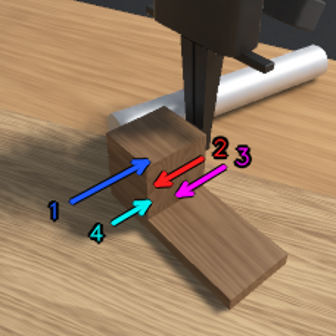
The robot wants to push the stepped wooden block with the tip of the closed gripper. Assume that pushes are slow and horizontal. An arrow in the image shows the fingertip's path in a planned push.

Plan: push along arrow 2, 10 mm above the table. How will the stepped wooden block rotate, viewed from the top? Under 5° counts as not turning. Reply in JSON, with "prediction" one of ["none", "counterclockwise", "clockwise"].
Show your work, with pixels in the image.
The push goes from [201, 158] to [157, 184].
In the image, it goes mostly left.
The center of mass is at [169, 181]. Projected to the push's height, it's at [169, 195].
The push's line passes above the center of mass.
Pushing left, above the center of mass, turns it counterclockwise.
Answer: {"prediction": "counterclockwise"}
